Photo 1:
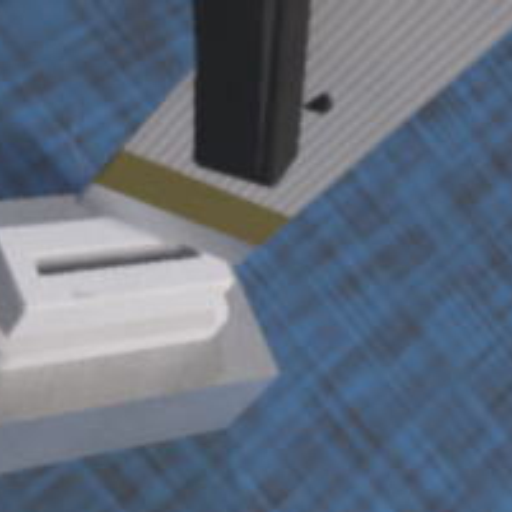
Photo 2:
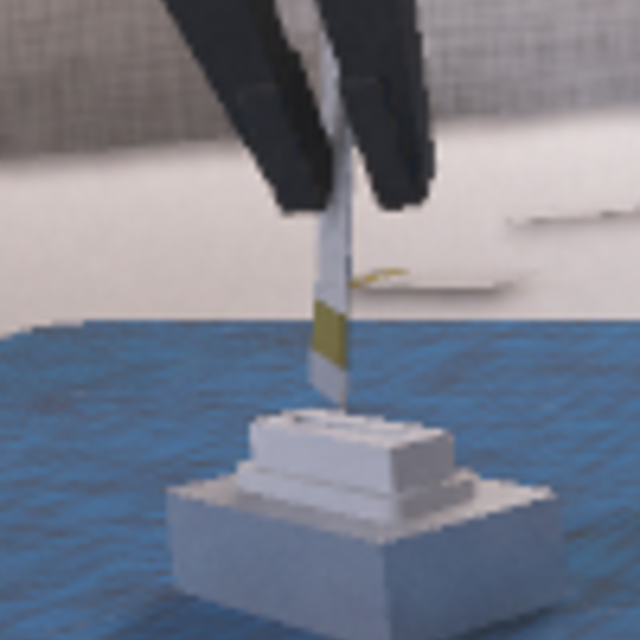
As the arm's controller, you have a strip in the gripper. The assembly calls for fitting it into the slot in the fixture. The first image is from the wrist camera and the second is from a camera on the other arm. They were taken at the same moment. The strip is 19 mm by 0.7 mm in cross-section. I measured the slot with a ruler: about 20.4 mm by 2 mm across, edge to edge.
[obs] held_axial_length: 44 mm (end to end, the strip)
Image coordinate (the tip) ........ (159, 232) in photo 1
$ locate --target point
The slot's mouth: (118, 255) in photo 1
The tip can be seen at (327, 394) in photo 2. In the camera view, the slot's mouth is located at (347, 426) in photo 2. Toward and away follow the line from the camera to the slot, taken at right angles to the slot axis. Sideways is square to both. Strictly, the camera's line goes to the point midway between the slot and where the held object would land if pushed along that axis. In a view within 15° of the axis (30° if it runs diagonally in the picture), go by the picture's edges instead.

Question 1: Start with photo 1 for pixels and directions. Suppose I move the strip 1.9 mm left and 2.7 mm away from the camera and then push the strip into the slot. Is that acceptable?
Not yet. That move goes the wrong way. Swing the strip's top 6° left and 6° away from the camera, pivoting on its tip. Twist it 25° counterclockwise, as seen from its top. Shift the strip 1.9 mm left and 2.7 mm towards the camera. Then guide it straight in.
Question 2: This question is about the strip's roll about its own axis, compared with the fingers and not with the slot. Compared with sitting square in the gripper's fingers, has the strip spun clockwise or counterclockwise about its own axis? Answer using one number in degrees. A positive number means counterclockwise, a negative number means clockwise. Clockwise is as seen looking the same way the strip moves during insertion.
32
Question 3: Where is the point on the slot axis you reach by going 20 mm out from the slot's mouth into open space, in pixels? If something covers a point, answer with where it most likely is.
(216, 119)
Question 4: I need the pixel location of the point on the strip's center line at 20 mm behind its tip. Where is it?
(269, 124)
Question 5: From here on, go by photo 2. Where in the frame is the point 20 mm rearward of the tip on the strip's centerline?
(334, 217)
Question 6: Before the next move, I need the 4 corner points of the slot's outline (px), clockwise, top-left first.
(288, 419), (302, 415), (410, 434), (394, 438)
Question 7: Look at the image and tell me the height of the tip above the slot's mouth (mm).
3.3
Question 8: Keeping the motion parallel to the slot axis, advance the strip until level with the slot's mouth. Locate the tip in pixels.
(330, 423)
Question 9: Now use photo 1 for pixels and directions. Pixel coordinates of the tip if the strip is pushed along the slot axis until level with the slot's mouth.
(144, 253)
